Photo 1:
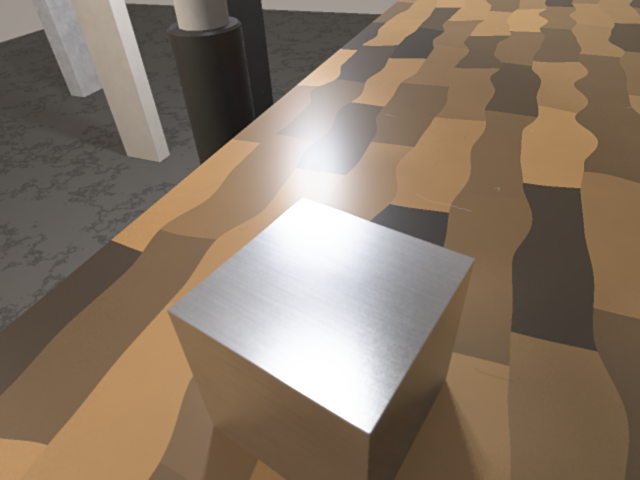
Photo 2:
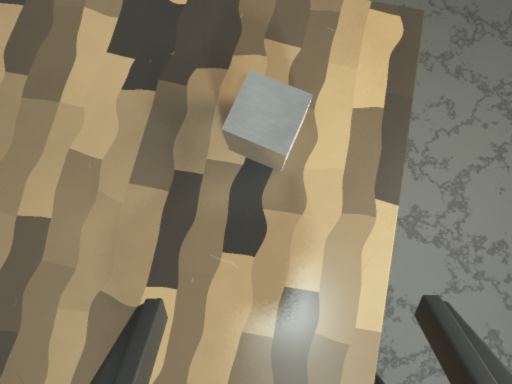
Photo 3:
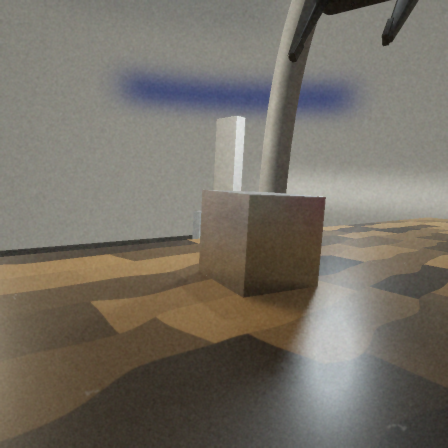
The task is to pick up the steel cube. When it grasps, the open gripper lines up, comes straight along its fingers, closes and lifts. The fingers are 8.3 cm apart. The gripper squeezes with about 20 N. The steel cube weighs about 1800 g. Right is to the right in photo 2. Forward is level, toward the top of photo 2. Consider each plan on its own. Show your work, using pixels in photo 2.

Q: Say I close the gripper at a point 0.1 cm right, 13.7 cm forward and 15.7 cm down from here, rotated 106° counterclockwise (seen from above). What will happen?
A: Open fingertips: [258, 74] and [285, 154]
Their height above the table: 4.4 cm
Way in: a finger hits the steel cube at [288, 150].
Answer: A finger hits the steel cube on the way in.

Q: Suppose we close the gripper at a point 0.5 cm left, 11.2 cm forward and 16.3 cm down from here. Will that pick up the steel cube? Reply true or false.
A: Open fingertips: [221, 141] and [308, 140]
Their height above the table: 3.8 cm
Way in: clear.
The fingers overlap it by 3.2 cm from their tips.
They meet a corner or a slope.
That's too steep for friction to hold.
Answer: false
